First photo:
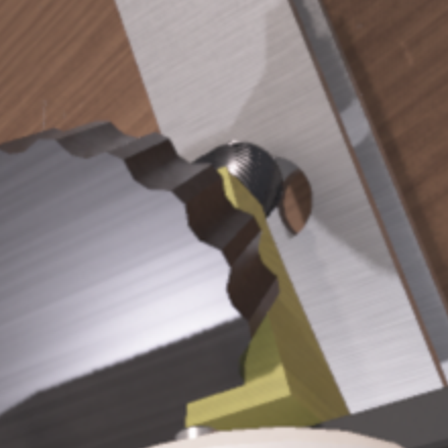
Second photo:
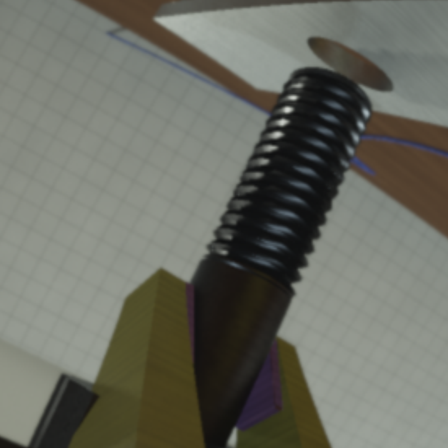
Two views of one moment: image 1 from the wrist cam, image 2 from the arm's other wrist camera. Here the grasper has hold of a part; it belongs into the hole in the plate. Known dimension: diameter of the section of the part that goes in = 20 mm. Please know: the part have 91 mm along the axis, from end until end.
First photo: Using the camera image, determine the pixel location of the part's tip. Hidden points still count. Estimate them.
(241, 182)
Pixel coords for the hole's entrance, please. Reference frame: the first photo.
(270, 200)
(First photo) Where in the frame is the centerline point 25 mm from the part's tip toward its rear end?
(210, 208)
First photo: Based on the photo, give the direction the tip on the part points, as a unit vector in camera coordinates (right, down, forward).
[0.36, -0.23, 0.90]
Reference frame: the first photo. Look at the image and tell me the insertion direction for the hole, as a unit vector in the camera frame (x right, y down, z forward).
[0.53, 0.02, 0.85]
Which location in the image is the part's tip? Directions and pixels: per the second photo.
(330, 93)
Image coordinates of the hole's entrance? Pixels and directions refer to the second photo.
(350, 64)
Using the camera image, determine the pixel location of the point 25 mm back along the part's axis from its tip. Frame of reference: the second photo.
(286, 191)
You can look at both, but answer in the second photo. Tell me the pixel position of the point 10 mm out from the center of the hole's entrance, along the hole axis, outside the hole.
(326, 104)
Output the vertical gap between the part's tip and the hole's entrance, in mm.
6
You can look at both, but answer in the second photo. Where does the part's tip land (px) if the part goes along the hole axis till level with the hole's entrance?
(344, 70)
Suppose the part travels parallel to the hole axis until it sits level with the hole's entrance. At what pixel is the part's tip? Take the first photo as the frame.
(252, 183)
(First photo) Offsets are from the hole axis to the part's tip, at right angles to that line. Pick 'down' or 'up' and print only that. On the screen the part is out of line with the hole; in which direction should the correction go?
down
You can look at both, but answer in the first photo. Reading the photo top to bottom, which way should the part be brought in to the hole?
Toward the bottom
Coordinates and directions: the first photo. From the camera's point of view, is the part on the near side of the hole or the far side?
The far side.
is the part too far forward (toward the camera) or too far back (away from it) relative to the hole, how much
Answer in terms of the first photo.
too far back, 5 mm
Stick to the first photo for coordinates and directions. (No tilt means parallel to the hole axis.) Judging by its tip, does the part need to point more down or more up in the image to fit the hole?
down
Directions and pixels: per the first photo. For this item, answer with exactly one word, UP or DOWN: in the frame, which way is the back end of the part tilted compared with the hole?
DOWN
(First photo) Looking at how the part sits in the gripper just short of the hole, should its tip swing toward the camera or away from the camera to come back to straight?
Its tip should swing 12° toward the camera.
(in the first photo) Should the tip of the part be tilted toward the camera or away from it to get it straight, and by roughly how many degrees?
Toward the camera, 12°
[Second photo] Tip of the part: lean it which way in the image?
Right
